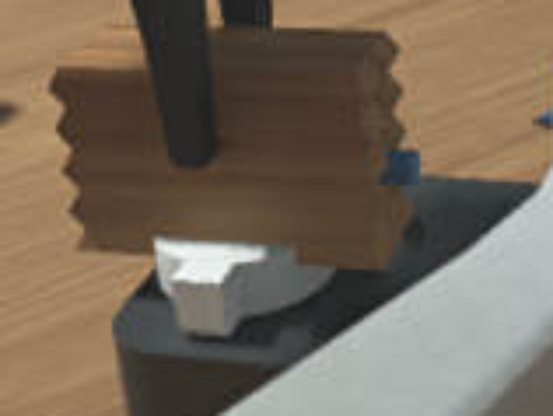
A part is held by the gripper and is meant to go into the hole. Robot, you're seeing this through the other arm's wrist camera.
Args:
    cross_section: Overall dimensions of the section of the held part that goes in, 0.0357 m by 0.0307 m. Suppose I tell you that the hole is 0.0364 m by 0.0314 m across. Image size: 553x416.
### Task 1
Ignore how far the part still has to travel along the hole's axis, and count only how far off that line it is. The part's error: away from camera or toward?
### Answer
Toward the camera.

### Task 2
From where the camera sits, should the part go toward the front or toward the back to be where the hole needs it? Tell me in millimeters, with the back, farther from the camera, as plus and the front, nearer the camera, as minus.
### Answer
+6.3 mm

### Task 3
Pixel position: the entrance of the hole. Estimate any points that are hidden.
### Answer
[329, 239]

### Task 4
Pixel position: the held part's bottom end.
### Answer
[252, 267]

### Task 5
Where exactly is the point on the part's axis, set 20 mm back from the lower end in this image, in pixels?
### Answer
[238, 161]

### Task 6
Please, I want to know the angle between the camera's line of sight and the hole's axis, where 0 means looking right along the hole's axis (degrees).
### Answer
60.1

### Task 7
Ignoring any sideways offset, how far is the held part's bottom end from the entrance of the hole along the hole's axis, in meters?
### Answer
0.0009 m

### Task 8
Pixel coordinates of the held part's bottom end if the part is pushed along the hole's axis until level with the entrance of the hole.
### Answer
[252, 271]

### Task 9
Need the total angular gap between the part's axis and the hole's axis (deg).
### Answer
0.0
